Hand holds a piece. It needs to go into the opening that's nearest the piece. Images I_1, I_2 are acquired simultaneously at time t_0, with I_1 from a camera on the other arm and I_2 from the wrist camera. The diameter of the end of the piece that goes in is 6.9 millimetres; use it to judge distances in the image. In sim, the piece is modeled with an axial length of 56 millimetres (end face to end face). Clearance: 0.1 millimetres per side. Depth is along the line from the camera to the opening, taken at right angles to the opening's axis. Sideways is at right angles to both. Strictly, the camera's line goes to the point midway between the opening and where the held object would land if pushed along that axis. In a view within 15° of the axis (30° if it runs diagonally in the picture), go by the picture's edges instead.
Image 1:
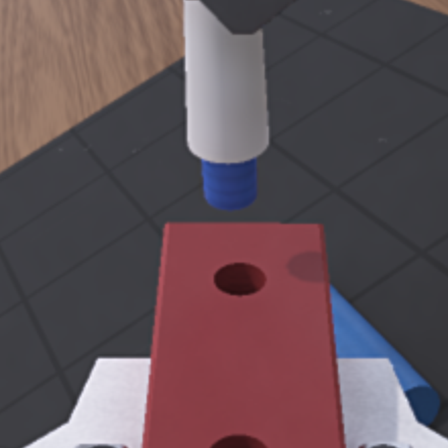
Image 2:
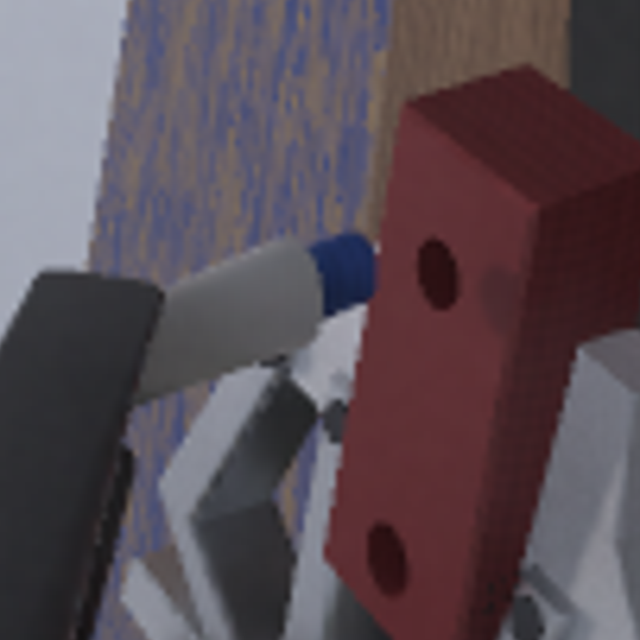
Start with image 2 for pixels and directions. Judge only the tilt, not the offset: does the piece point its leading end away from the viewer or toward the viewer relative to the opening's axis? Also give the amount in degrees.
Toward, 3 degrees
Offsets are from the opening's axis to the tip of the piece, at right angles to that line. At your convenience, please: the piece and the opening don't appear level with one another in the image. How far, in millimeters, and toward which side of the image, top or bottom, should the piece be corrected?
Toward the bottom, 3.5 mm
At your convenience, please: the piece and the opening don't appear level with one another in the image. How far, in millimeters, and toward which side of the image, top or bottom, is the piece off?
Toward the top, 3.5 mm
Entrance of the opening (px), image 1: (239, 279)
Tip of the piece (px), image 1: (231, 195)
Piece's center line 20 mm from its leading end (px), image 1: (224, 51)
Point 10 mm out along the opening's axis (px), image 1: (239, 217)
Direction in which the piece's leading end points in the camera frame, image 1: [0.00, 0.70, 0.72]
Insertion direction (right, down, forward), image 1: [-0.03, 0.72, 0.69]
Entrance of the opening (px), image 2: (437, 274)
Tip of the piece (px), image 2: (359, 265)
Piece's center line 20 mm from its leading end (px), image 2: (194, 330)
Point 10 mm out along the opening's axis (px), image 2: (366, 303)
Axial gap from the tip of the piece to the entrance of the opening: 10.9 mm
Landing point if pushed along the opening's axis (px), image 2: (436, 235)
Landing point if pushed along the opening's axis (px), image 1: (231, 262)
